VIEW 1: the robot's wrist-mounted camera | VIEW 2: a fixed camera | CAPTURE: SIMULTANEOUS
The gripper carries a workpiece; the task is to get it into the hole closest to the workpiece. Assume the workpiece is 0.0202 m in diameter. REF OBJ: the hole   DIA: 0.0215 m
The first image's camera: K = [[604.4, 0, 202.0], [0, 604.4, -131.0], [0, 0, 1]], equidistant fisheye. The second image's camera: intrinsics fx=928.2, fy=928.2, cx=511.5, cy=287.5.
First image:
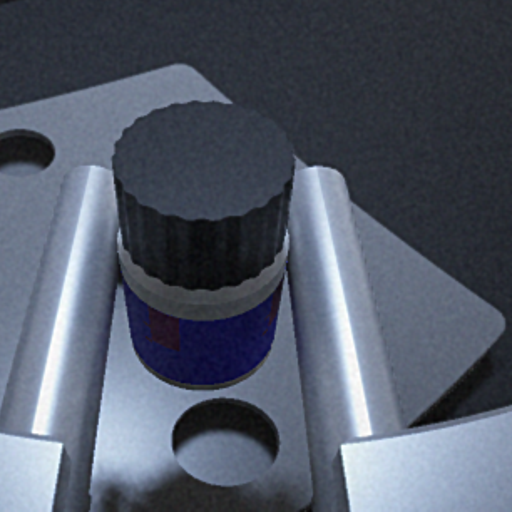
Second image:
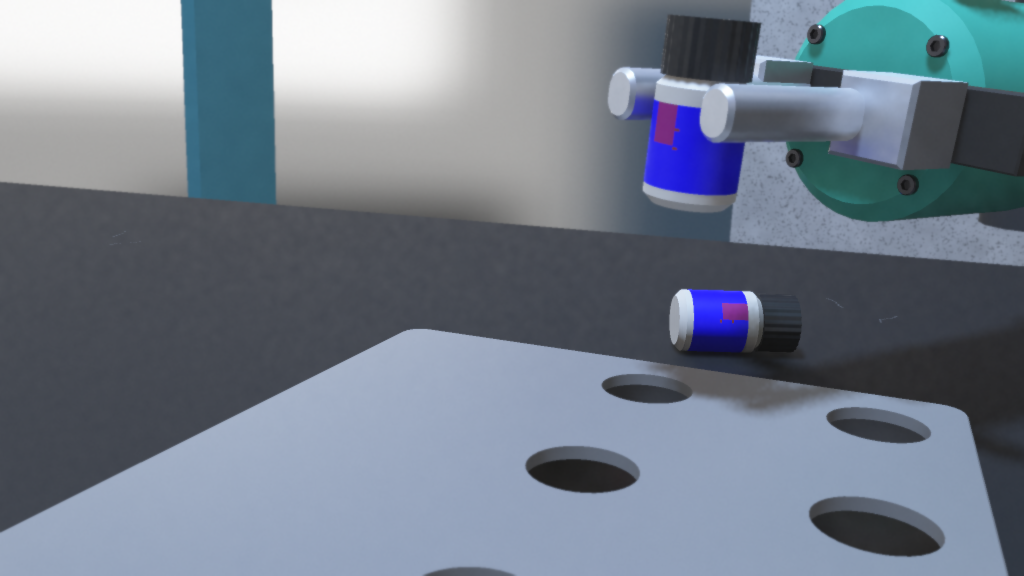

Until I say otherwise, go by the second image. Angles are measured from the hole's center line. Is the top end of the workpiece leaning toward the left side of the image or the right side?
Right side
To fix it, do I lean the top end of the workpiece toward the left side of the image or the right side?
Left side
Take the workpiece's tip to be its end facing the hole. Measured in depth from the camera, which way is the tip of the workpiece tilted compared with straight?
Away from the camera
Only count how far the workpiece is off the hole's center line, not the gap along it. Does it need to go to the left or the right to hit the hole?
left
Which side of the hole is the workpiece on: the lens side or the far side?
the lens side
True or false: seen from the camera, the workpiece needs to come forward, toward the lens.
False
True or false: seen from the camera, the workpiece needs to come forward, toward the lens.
False
